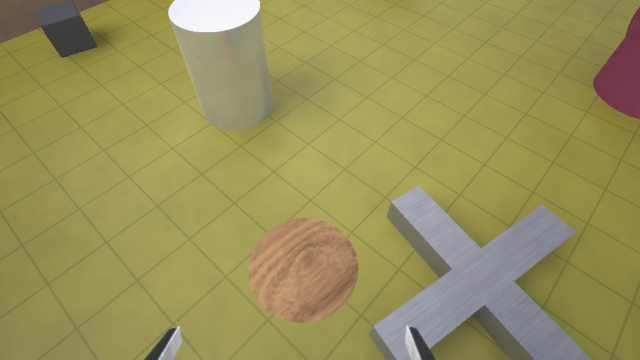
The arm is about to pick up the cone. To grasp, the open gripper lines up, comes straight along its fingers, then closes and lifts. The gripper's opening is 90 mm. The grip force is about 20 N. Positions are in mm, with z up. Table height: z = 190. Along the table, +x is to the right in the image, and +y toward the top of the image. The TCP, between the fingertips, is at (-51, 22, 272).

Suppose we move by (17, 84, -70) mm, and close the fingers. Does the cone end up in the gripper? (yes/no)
no

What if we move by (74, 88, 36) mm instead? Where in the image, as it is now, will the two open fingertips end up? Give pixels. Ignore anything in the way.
(360, 114) and (552, 114)

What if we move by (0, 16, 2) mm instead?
(188, 292) and (401, 292)
